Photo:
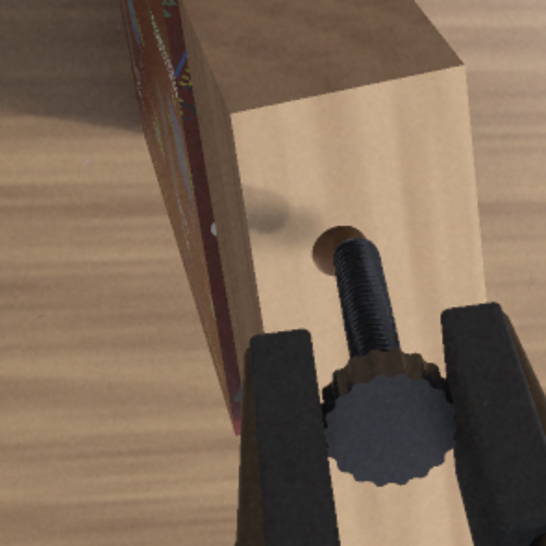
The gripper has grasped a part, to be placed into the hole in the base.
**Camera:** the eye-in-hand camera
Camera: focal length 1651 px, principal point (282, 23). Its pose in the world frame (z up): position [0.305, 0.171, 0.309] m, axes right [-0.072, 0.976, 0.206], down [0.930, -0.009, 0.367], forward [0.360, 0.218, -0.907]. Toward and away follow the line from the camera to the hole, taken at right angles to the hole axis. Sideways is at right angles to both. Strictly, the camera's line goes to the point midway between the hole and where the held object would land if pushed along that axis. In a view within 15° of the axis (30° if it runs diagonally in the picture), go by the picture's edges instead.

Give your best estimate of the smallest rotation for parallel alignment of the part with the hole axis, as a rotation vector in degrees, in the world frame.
[-8, -2, 0]
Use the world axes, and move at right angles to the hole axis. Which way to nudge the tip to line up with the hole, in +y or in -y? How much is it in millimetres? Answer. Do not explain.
-y, 0.4 mm
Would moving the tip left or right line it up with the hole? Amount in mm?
left, 1.5 mm
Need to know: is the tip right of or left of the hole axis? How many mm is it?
right, 1.5 mm
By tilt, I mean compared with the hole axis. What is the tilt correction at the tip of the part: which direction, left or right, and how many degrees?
Left, 8°
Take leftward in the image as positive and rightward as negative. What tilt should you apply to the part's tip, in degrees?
8°
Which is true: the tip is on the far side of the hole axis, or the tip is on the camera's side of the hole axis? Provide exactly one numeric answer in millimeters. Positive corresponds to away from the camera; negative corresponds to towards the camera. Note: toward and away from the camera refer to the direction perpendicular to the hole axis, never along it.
-2.1
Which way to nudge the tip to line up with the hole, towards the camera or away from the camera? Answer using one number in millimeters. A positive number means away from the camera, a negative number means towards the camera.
2.1
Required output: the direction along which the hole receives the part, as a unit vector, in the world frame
[0.00, 0.00, -1.00]
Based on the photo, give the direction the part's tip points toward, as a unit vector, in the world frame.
[-0.03, 0.14, -0.99]
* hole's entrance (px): (340, 251)
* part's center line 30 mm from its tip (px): (385, 402)
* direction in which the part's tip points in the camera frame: [-0.06, -0.39, 0.92]
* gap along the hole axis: 5.9 mm
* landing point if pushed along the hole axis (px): (344, 233)
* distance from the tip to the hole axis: 2.5 mm
